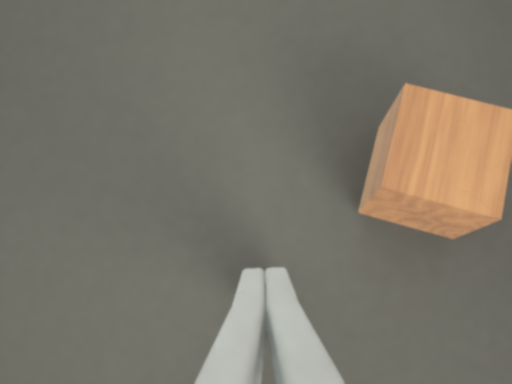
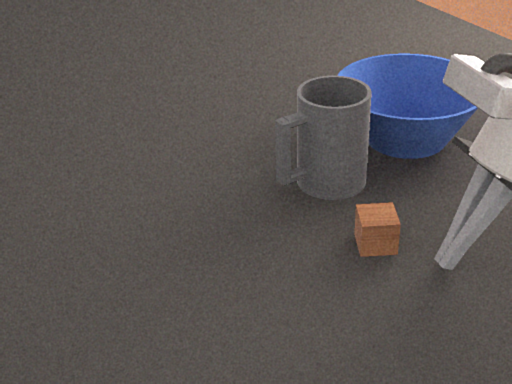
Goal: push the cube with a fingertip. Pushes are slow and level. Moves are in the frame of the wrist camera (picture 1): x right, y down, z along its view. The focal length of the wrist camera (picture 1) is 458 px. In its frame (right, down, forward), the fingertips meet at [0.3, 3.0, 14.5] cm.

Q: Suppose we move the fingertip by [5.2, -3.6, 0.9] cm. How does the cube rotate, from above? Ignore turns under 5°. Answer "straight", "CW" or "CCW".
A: CW
